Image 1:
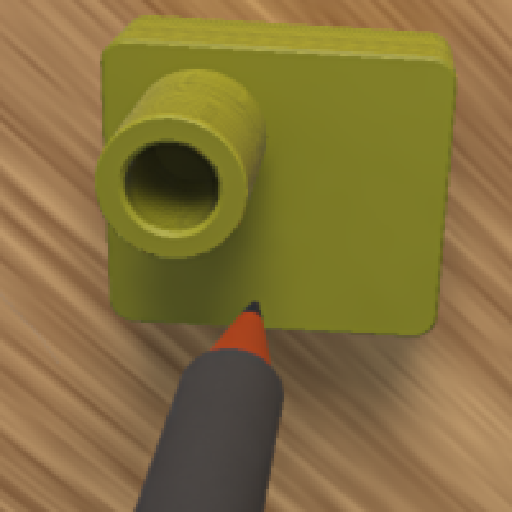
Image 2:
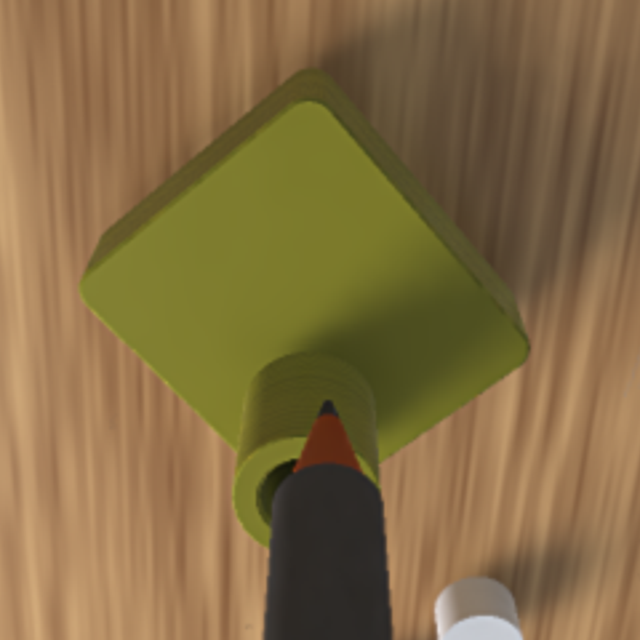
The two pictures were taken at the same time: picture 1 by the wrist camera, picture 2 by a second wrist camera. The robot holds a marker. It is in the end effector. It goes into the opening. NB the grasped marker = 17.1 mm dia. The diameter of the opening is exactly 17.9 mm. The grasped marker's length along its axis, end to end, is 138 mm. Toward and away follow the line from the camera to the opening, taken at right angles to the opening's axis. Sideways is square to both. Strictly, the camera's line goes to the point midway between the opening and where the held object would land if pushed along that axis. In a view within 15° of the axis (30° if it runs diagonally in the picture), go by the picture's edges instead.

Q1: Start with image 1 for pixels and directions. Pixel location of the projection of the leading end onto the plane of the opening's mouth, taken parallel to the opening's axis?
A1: (259,287)

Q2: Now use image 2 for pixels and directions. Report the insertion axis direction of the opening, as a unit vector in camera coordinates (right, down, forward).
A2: [0.00, -0.43, 0.90]

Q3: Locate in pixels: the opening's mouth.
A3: (306,499)

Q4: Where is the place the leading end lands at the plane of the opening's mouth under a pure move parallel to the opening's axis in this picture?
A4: (328,383)

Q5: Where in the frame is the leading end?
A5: (328,403)

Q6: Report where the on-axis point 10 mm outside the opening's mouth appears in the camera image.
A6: (305,530)

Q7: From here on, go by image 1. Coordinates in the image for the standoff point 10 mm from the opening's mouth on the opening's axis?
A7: (160,209)

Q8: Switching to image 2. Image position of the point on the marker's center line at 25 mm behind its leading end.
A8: (328,483)

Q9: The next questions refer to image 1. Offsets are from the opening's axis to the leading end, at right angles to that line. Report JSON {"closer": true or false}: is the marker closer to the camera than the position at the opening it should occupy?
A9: {"closer": false}

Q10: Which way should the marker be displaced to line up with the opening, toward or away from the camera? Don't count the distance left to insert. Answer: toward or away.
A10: toward

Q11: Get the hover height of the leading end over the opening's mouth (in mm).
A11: 7.2

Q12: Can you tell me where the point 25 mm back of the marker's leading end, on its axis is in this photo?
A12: (237,372)

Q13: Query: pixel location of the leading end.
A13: (254,304)

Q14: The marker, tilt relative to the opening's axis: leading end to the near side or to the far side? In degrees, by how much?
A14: 0.0 degrees

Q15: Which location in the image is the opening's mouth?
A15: (170,189)
